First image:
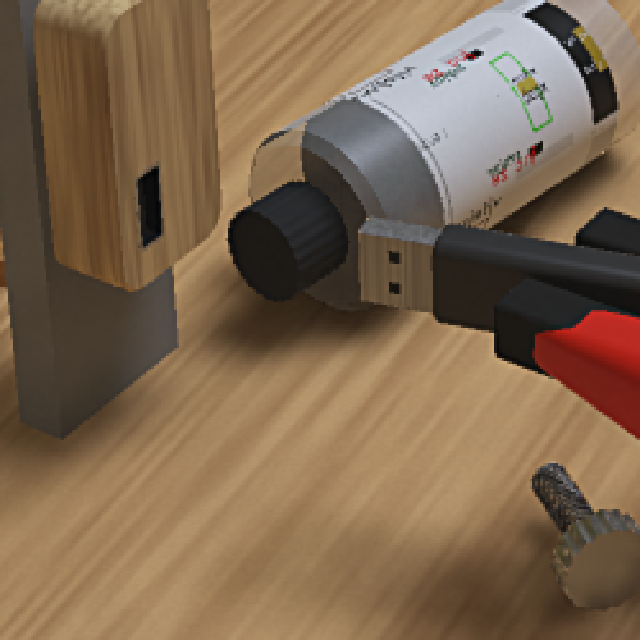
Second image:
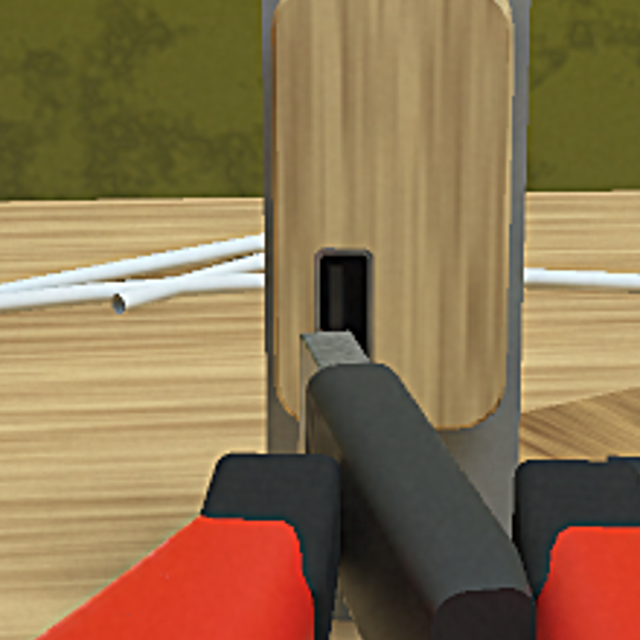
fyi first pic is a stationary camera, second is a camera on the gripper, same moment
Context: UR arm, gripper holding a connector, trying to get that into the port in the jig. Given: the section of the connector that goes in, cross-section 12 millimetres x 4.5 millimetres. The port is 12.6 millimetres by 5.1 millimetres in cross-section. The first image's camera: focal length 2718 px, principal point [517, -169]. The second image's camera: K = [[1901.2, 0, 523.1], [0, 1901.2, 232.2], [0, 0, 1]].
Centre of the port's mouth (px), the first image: [149, 206]
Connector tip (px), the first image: [363, 258]
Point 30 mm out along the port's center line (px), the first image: [306, 263]
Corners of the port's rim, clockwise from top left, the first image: [136, 179], [157, 164], [162, 233], [142, 249]
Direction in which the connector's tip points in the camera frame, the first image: [-0.95, -0.12, 0.29]
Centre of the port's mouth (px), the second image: [344, 310]
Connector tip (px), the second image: [324, 396]
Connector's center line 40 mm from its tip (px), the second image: [432, 590]
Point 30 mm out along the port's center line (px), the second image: [326, 404]
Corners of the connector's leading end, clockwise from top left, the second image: [299, 332], [350, 329], [348, 459], [298, 463]
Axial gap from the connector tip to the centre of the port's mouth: 40 mm
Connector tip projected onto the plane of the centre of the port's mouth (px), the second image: [348, 272]
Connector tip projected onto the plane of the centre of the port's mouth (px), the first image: [149, 181]
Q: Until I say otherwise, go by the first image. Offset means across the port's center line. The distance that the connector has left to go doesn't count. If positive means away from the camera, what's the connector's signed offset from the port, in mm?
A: -2 mm
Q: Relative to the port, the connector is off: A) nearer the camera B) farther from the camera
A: A
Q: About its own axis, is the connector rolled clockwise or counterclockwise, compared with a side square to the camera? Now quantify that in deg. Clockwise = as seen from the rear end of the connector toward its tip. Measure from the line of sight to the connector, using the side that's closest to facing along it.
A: Counterclockwise, 35 deg
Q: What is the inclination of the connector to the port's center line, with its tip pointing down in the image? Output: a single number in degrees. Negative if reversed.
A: 9
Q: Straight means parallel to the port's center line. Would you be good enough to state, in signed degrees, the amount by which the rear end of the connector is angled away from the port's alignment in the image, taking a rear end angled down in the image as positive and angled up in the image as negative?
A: -9°
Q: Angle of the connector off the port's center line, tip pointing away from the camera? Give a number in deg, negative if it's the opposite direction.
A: -11
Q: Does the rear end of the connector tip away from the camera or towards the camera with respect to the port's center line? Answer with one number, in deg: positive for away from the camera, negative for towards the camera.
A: 11
